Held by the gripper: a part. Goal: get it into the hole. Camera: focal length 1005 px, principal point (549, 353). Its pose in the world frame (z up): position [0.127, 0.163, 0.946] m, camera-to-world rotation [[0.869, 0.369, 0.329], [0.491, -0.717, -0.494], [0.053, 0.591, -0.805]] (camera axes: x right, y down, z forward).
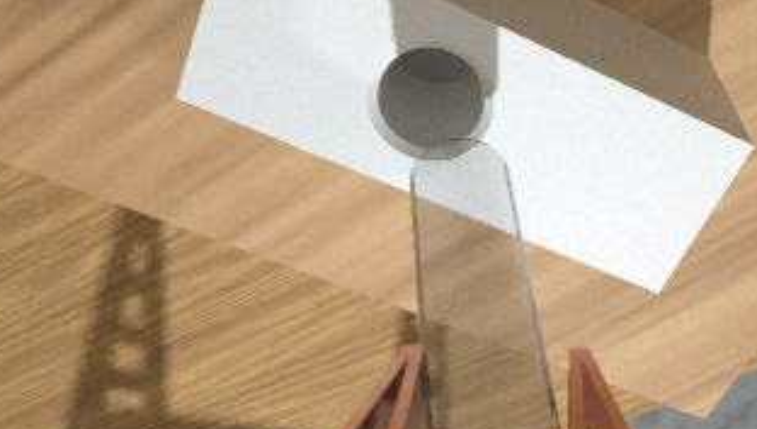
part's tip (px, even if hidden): (459, 178)
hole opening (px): (430, 103)
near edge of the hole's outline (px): (433, 50)
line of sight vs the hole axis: 22.5 deg
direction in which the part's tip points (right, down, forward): [-0.14, -0.68, 0.72]
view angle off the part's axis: 33.7 deg
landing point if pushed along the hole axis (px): (461, 140)

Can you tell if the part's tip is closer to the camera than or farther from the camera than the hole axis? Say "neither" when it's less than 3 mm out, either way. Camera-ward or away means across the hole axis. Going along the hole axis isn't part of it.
farther

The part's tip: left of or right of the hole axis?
right

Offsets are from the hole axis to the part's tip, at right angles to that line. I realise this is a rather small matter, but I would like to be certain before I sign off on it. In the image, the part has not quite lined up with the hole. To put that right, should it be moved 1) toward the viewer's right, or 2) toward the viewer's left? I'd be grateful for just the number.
2

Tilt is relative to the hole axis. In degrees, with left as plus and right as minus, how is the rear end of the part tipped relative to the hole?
-5.8°

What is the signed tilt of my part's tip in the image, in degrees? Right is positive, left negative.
-5.8°

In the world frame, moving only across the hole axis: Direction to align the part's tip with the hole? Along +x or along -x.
-x

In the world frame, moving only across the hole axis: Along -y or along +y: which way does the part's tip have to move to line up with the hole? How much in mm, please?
+y, 3.7 mm

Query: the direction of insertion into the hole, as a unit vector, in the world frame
[0.00, 0.00, -1.00]

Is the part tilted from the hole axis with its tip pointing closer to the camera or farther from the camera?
closer

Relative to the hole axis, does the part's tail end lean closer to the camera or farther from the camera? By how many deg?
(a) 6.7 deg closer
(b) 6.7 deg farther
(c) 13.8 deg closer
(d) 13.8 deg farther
b

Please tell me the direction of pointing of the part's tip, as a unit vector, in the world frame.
[-0.14, 0.07, -0.99]
